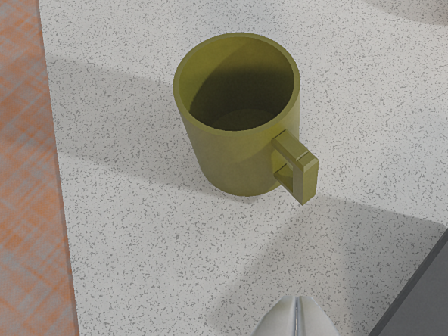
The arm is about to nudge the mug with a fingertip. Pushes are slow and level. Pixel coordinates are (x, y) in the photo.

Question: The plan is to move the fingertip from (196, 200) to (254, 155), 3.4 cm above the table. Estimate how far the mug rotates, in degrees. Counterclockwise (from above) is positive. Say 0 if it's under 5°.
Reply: 15
